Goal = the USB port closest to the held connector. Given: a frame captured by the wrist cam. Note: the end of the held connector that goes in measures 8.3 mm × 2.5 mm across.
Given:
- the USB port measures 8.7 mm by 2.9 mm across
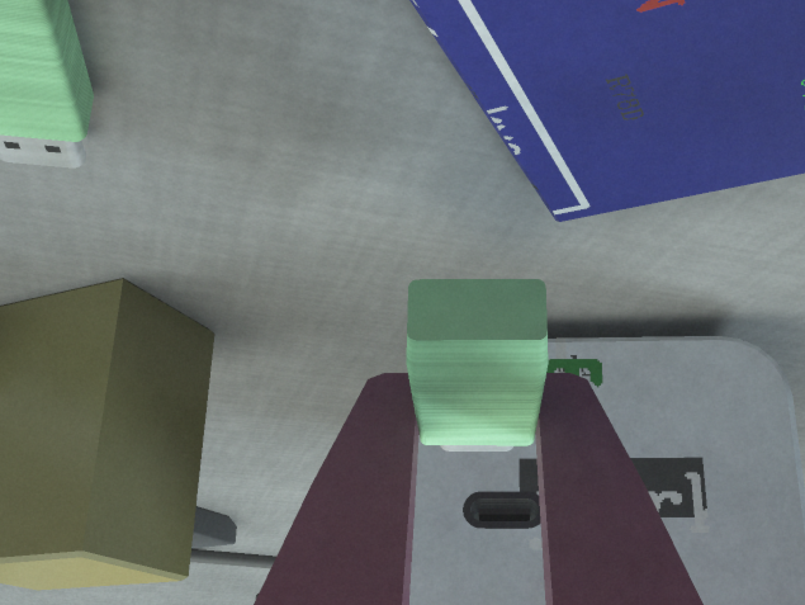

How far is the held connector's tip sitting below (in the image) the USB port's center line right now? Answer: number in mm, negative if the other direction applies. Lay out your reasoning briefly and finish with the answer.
Tip at (477, 441), USB port at (504, 509)
Gap along the axis ≈ 21.9 mm
Pushed straight in, it lands at (482, 490)
Its miss has a component of 19.9 px toward the top of the picture
Scale that way ≈ 7.67 px/mm
Offset = 19.9 / 7.67 = 2.6 mm
Answer: -2.6
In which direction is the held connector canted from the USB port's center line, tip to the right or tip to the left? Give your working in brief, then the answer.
Tip at (477, 441)
30 mm back along its center line: (476, 331)
If it were straight, that would be at (464, 332)
The difference has a component of 12.9 px to the right
At about 12.46 px/mm, that's 12.9 / 12.46 = 1.0 mm
Its tail end leans asin(1.0 / 30) = 2° that way, so its tip points to the left
Answer: left
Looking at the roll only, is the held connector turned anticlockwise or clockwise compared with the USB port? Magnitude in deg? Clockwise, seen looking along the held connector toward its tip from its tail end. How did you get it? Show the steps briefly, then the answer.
Across its tip, its midline runs from (439, 440) to (514, 441)
Matched to the USB port, that would run from (439, 440) to (514, 441)
So it's rolled about 0°
Answer: 0 degrees
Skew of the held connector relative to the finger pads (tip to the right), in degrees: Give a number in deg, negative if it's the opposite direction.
0
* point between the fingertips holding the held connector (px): (477, 387)
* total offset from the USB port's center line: 3.7 mm
